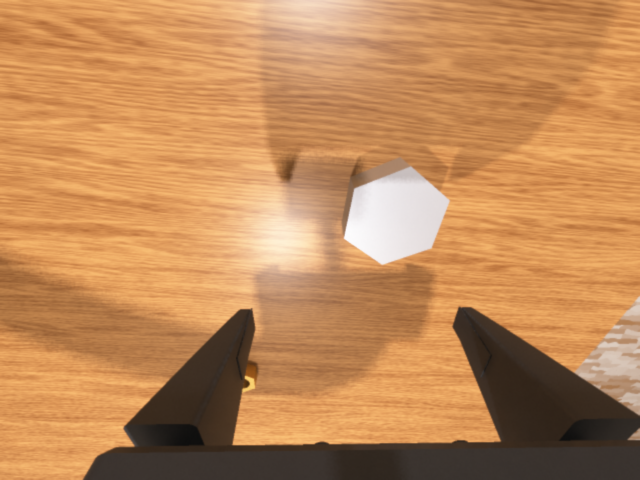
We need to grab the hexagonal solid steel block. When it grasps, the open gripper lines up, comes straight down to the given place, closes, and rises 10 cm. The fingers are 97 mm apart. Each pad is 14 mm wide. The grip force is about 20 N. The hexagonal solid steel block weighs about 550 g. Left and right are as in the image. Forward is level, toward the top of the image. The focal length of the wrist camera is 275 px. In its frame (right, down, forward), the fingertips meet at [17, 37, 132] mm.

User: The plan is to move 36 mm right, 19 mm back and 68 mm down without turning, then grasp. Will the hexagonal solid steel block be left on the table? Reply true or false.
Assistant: true

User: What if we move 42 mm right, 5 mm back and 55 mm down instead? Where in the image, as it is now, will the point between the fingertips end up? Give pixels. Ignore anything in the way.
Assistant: [407, 261]

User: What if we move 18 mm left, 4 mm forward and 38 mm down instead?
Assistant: [316, 265]

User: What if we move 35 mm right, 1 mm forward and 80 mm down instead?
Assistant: [388, 236]

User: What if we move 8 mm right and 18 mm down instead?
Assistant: [365, 292]

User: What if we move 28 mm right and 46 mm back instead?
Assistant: [400, 376]

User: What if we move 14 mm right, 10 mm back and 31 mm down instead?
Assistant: [370, 291]

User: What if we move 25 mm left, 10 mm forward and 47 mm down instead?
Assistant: [306, 248]

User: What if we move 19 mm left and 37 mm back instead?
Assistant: [316, 366]
